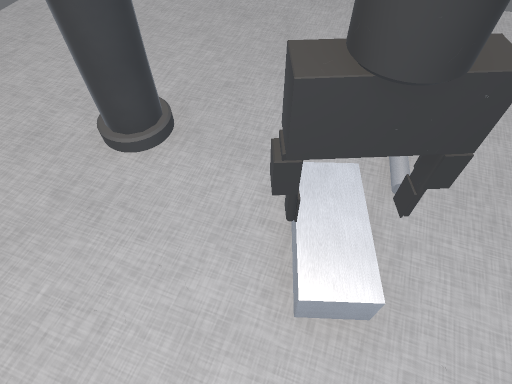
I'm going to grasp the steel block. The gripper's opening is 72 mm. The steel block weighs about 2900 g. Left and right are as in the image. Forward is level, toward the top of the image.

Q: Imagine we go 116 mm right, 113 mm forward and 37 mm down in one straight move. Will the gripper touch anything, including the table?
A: No.
